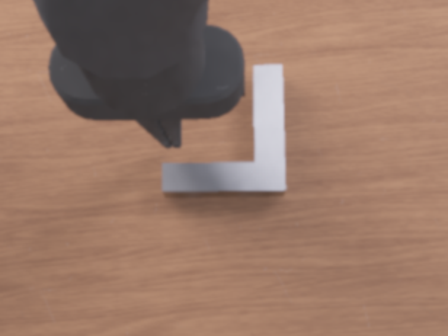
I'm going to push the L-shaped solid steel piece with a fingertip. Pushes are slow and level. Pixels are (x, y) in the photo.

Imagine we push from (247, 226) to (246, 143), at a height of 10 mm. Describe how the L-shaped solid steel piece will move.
It slides along with almost no turn.
